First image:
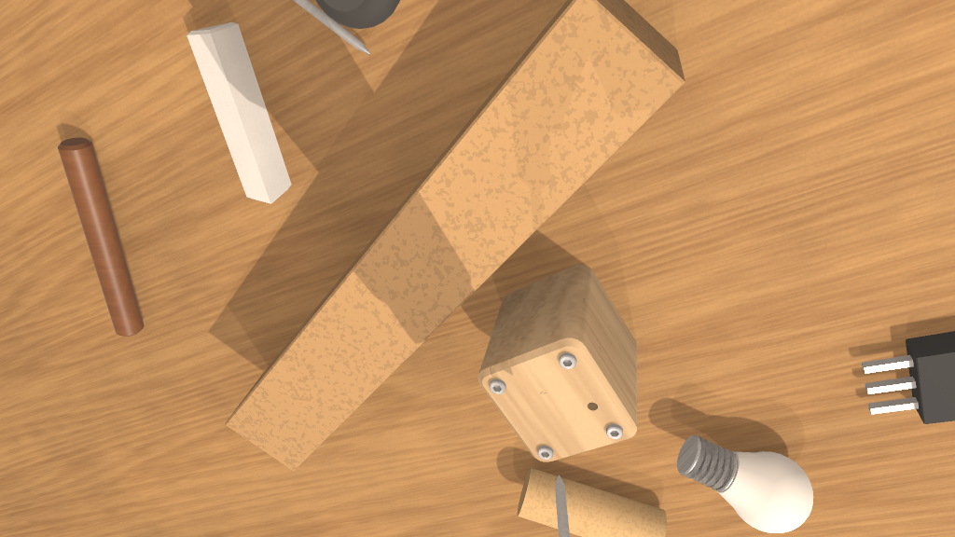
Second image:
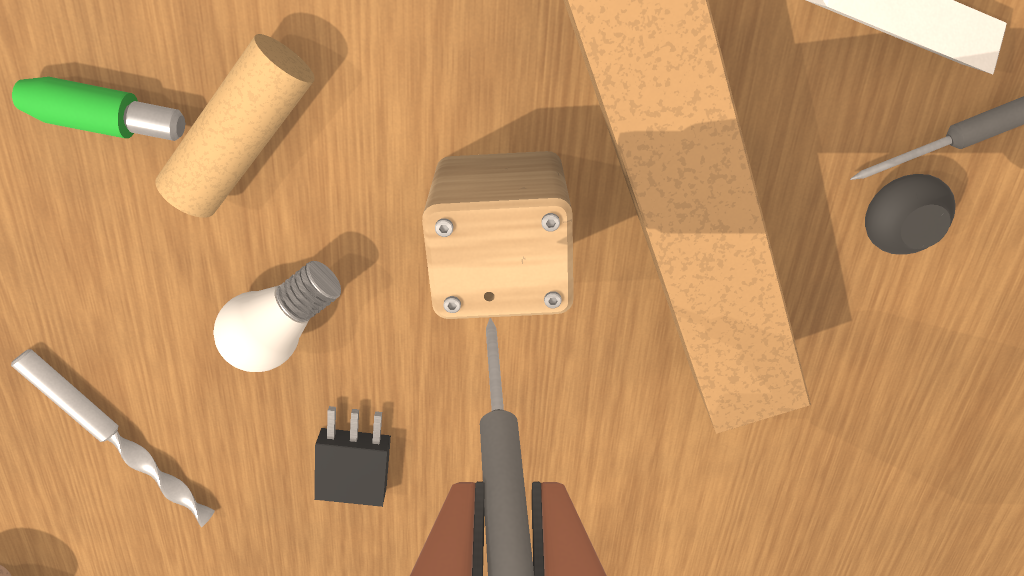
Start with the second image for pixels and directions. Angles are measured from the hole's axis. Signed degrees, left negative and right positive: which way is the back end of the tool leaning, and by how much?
+5°

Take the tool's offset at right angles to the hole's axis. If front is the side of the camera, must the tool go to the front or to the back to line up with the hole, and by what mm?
To the back, 7.1 mm.

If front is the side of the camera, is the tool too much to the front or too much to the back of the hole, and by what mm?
Too much to the front, 7.1 mm.

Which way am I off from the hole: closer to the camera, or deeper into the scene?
Closer to the camera.

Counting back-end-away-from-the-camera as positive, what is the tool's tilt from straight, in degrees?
12 degrees

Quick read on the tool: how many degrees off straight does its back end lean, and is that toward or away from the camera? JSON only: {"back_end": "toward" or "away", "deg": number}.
{"back_end": "away", "deg": 12}
